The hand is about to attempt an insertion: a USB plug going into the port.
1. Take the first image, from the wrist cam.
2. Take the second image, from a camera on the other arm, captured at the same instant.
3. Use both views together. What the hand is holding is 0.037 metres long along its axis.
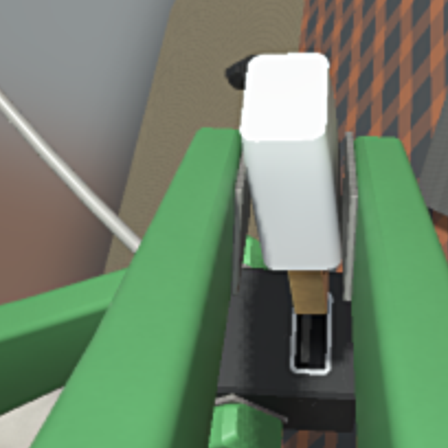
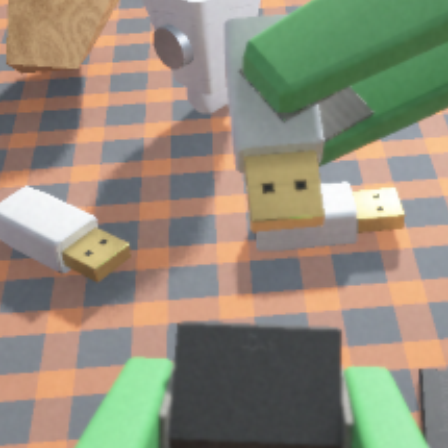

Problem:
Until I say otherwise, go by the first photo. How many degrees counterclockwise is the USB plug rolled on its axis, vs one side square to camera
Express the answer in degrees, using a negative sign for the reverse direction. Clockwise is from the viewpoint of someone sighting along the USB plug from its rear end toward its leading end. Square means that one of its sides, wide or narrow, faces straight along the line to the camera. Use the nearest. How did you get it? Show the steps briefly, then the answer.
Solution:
Across its leading end, its midline runs from (296, 277) to (328, 276)
Square to the camera, that would run from (297, 279) to (328, 274)
So it's rolled about 10° clockwise
Answer: -10
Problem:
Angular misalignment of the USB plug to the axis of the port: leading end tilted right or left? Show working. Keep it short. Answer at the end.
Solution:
Leading end at (312, 277)
30 mm back along its center line: (291, 136)
If it were straight, that would be at (322, 165)
The difference has a component of 33.5 px left
At about 8.22 px/mm, that's 33.5 / 8.22 = 4.1 mm
Its rear end leans asin(4.1 / 30) = 8° that way, so its leading end points right
Answer: Right
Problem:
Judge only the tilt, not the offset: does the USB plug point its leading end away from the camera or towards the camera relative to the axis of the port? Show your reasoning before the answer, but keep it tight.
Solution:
If it were straight, the USB plug would be seen about 25° from end-on
It's seen about 34° from end-on
Its rear end leans 34 - 25 = 9° away from the camera, so its leading end points towards the camera
Answer: Towards
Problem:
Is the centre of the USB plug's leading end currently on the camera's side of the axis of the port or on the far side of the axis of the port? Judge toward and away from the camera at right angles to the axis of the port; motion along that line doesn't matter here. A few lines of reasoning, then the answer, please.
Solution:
The first photo: leading end at (312, 277), port at (311, 331)
The second photo: leading end at (288, 224), port at (258, 386)
Let g be the gap along the axis, d the offset away from the first photo's camera, and s the offset to the right in the first photo
s ≈ -0.5 mm
In the first photo it looks 7.2 mm out along the axis: 0.39 g + 0.92 d = 7.2
In the second photo it looks 25.9 mm out along the axis: 0.93 g - 0.02 d - 0.37 s = 25.9
Solving: g = 27.6 mm, d = -3.9 mm
Answer: Camera's side
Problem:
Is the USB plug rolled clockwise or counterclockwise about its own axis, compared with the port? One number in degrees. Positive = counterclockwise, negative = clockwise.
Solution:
0
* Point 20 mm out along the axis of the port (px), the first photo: (316, 276)
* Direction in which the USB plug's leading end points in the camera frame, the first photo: [0.09, 0.77, 0.63]
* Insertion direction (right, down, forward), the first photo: [-0.03, 0.67, 0.74]
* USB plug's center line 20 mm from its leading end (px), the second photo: (274, 116)
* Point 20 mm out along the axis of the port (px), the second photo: (262, 267)
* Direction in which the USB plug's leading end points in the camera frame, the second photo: [0.10, 0.90, -0.42]
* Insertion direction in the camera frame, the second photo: [-0.04, 0.84, -0.53]
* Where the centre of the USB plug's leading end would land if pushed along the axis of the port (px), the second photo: (284, 385)
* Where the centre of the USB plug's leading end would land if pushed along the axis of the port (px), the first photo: (306, 353)
